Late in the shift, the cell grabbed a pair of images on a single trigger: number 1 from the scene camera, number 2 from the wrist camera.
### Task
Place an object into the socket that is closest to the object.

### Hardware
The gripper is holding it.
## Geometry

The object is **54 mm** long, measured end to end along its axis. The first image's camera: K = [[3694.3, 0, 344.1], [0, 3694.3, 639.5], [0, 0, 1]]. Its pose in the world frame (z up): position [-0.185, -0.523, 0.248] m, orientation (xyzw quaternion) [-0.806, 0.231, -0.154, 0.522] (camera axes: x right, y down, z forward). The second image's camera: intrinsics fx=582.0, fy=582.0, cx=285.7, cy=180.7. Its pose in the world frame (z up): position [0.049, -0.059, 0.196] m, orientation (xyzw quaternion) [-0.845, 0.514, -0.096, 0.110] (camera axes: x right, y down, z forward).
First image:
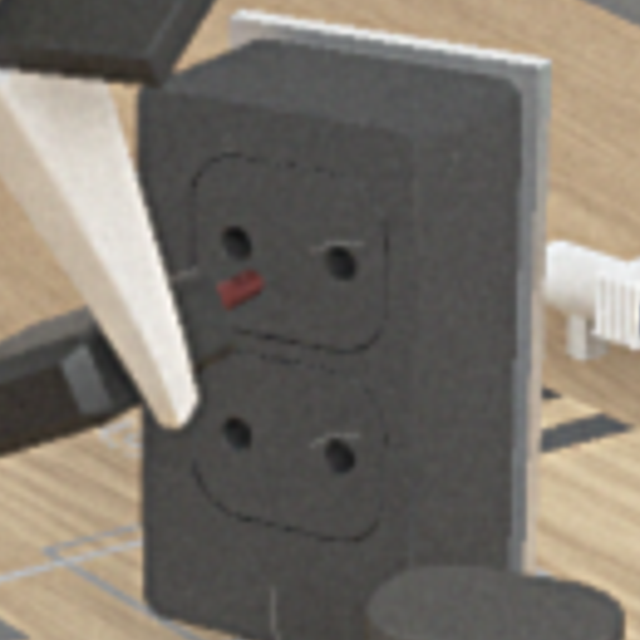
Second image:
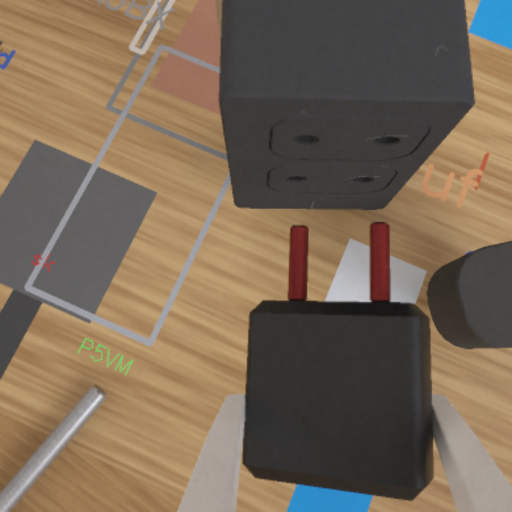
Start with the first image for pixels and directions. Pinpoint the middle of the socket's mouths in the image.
(287, 254)
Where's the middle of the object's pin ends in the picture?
(206, 296)
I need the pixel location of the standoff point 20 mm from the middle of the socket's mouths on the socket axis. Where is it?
(217, 289)
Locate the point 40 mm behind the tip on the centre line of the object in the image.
(48, 383)
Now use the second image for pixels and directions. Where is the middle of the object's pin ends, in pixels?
(338, 224)
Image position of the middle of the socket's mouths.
(346, 140)
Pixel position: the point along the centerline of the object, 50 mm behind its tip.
(335, 465)
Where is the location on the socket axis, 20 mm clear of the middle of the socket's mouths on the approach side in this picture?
(349, 224)
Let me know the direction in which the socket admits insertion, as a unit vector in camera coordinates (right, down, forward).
[0.00, -0.96, 0.29]
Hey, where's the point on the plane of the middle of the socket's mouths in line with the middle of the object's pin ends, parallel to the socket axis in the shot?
(336, 143)
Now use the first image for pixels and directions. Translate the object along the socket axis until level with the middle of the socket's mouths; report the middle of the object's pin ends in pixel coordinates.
(275, 262)
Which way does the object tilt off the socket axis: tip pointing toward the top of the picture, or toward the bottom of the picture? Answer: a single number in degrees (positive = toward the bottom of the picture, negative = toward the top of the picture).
-1
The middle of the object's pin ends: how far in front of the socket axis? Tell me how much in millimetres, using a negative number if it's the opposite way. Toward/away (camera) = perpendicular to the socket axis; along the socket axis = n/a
-3
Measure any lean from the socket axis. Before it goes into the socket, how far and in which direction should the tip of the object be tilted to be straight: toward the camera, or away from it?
3° away from the camera
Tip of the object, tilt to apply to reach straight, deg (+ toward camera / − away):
-3°
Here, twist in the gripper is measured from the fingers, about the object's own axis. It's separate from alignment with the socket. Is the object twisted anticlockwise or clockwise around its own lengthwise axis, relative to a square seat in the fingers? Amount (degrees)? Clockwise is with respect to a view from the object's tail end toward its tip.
Anticlockwise, 23 deg
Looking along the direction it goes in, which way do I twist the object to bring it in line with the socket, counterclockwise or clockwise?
Twist it 26° clockwise.
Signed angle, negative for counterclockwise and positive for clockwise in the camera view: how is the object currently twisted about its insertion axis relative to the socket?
-26°
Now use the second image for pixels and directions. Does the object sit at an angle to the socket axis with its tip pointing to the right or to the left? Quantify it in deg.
Right, 2 deg
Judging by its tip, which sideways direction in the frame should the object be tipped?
Left
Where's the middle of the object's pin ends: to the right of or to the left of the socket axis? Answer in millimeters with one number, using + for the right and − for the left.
-2
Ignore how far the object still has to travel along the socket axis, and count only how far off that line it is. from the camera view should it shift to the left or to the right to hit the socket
to the right
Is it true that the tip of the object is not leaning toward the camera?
No
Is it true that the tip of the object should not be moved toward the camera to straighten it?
Yes
